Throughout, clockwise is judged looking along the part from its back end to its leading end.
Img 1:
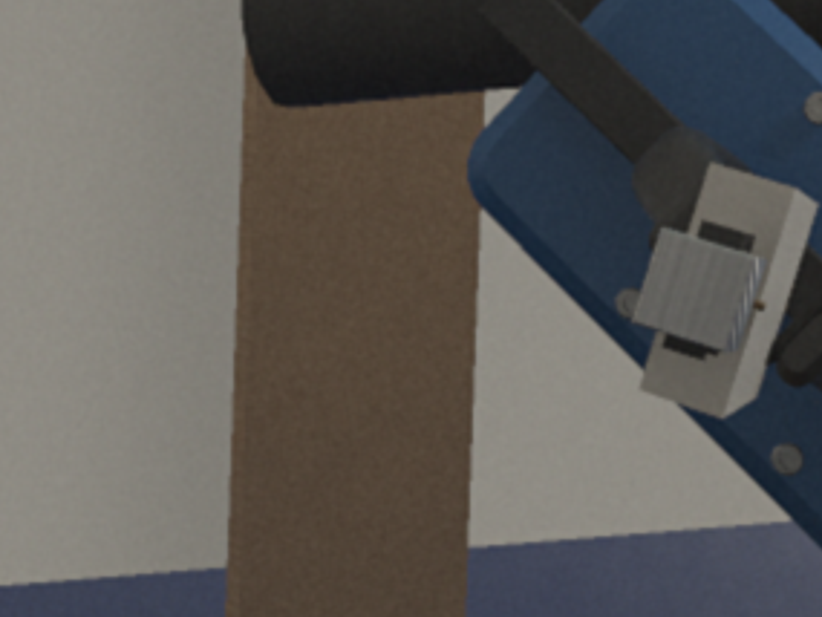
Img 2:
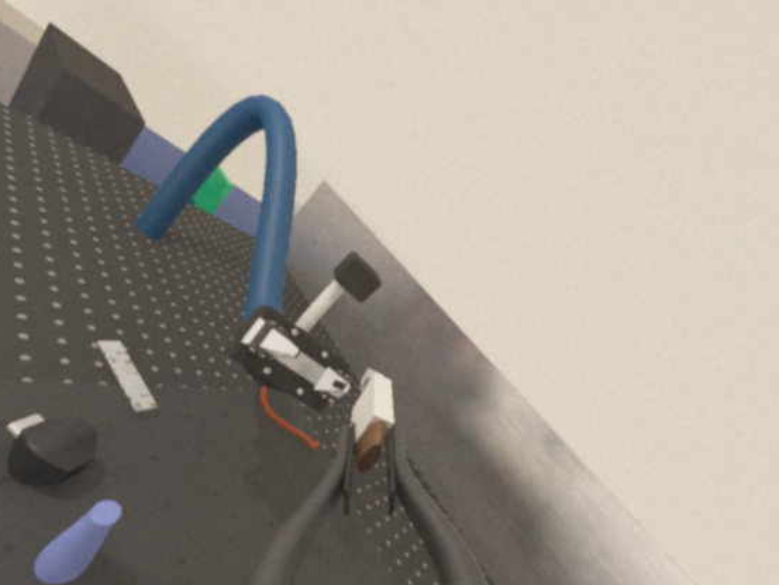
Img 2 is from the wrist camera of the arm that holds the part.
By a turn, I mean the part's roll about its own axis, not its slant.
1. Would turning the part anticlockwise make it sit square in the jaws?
Yes

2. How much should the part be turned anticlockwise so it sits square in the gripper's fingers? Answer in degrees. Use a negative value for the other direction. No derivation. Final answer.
27
